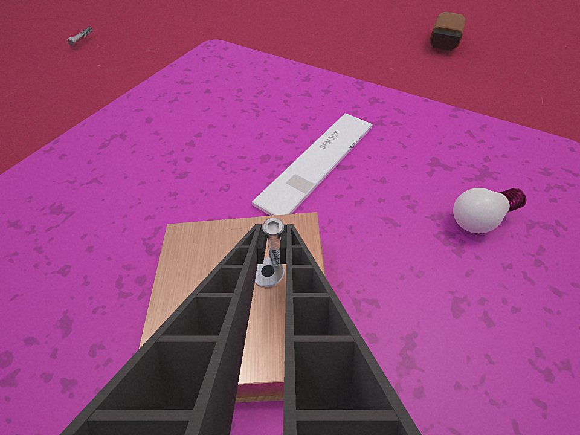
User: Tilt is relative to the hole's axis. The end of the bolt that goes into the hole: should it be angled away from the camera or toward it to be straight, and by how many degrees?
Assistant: Toward the camera, 7°

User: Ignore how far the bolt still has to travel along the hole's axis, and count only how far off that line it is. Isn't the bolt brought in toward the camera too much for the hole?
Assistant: No

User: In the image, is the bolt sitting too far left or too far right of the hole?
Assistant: Right

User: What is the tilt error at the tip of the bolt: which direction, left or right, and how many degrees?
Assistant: Left, 3°

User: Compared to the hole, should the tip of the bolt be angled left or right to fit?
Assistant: Right.

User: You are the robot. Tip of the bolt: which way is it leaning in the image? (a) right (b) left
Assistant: b
